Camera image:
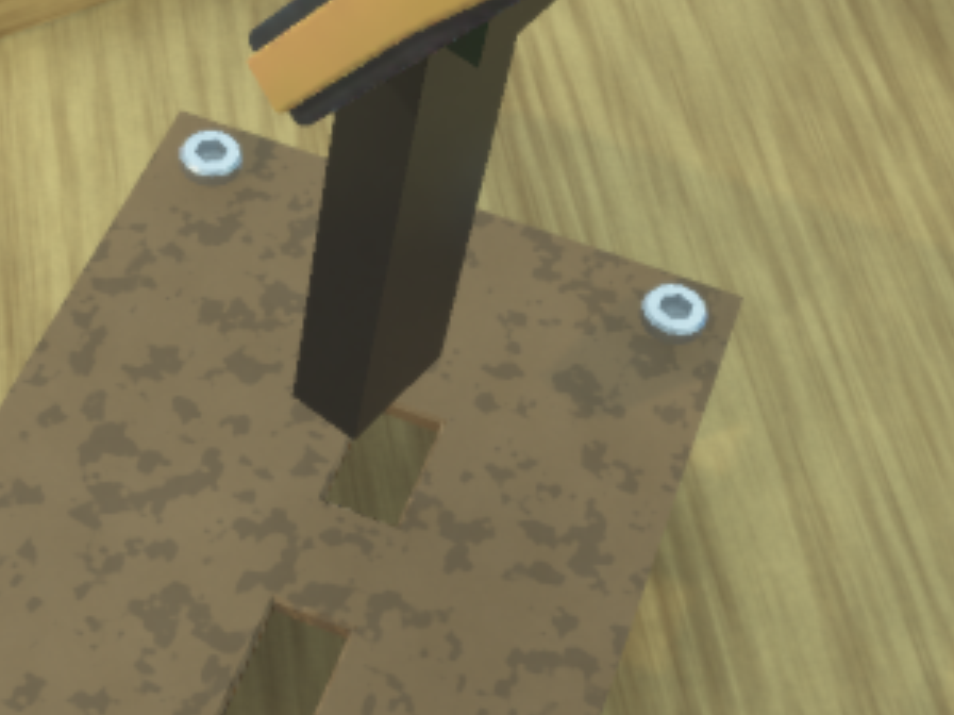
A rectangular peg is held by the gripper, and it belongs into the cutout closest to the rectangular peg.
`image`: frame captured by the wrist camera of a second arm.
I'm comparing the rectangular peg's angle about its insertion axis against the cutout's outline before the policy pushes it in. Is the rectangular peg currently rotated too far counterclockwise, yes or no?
No.

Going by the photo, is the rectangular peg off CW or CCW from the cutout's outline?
It's off 18° CW.

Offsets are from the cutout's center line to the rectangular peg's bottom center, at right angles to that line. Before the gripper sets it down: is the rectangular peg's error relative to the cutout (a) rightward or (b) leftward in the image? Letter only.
b

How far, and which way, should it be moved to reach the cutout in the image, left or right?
2.5 mm right

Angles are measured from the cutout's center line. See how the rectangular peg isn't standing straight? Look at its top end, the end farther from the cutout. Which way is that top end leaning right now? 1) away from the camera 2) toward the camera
2

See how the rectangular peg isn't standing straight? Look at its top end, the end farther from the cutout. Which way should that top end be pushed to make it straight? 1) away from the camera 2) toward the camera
1

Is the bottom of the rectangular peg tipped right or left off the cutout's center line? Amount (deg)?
1° left

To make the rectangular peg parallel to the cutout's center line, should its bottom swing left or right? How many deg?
1° right
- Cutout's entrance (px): [383, 458]
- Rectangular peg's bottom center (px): [367, 375]
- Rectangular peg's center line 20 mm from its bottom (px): [397, 221]
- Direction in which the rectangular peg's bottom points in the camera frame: [-0.07, 0.59, 0.80]
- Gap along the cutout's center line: 11.9 mm
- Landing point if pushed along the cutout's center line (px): [353, 459]
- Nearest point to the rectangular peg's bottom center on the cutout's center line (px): [398, 375]
